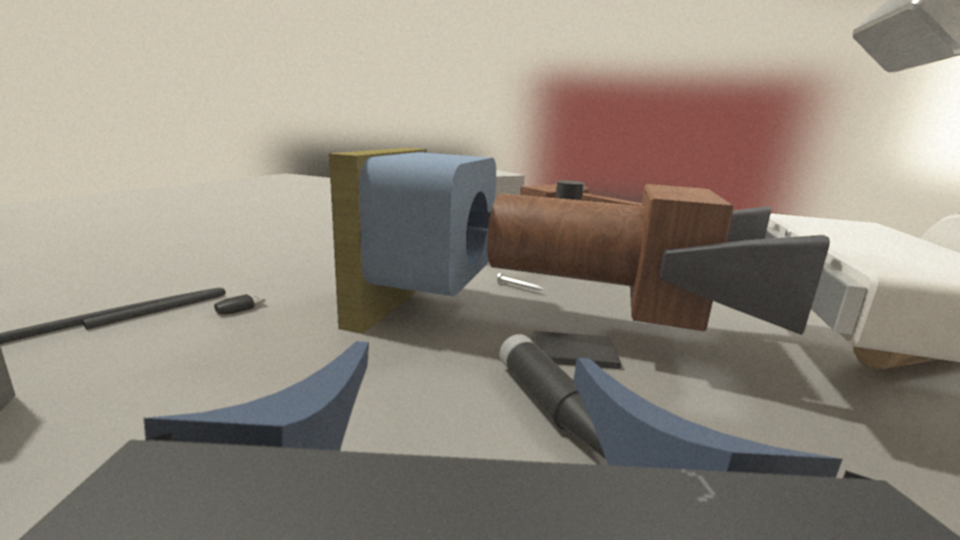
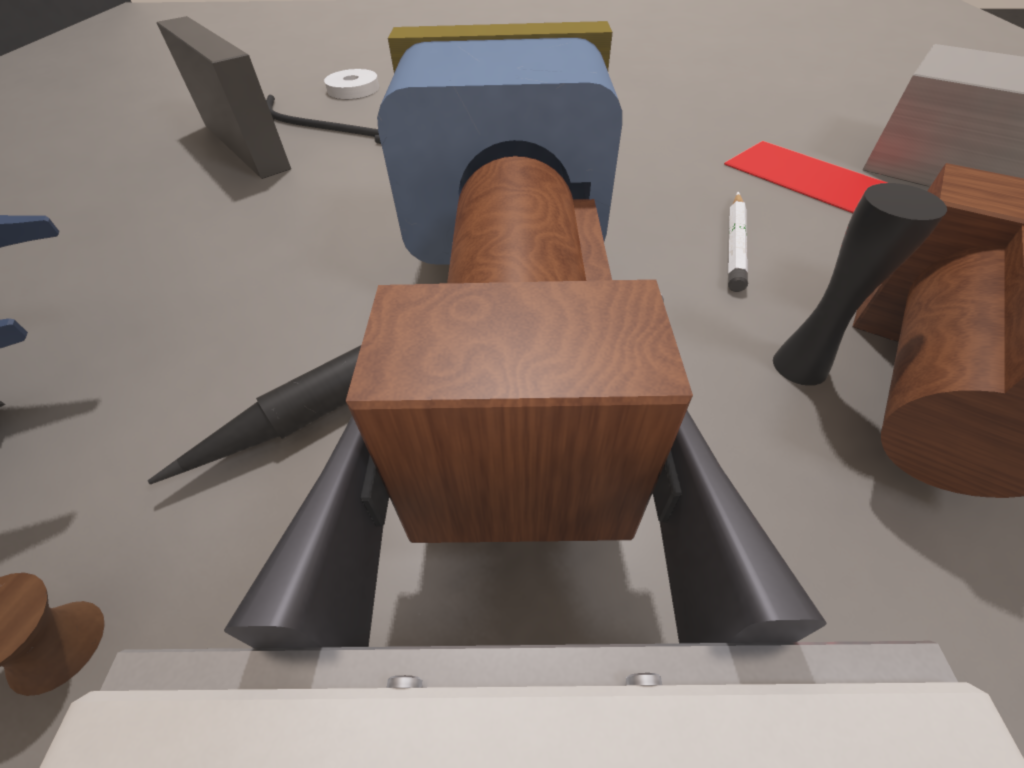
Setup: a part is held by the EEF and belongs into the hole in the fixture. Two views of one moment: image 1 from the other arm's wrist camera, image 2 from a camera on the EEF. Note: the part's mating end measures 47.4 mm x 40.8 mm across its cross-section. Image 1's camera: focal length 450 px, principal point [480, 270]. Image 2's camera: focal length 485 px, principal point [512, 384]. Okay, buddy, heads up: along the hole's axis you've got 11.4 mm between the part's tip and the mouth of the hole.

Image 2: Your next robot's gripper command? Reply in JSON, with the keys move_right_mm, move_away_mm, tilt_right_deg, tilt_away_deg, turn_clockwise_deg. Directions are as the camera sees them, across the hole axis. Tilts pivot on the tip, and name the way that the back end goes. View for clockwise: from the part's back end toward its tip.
{"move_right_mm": 0.0, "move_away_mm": -0.1, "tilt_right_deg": 0, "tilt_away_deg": 0, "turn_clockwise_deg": 0}

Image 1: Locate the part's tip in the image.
[497, 230]

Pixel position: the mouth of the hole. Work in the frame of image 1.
[477, 228]

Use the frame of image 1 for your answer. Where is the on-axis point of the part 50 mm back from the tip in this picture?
[590, 241]

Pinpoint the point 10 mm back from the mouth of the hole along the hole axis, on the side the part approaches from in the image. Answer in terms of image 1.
[495, 230]

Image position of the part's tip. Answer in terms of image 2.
[515, 215]

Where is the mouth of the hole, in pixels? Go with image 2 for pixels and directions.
[515, 198]

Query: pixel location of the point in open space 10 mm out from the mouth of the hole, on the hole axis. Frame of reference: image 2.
[515, 212]

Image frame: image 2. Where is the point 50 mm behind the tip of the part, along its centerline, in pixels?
[517, 309]

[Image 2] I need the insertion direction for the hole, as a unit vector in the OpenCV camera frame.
[0.00, -0.76, 0.65]

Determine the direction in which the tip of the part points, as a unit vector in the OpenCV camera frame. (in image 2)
[0.00, -0.76, 0.65]

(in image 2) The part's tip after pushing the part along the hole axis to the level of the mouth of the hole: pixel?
[515, 198]

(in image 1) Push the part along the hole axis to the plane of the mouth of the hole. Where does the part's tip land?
[477, 228]
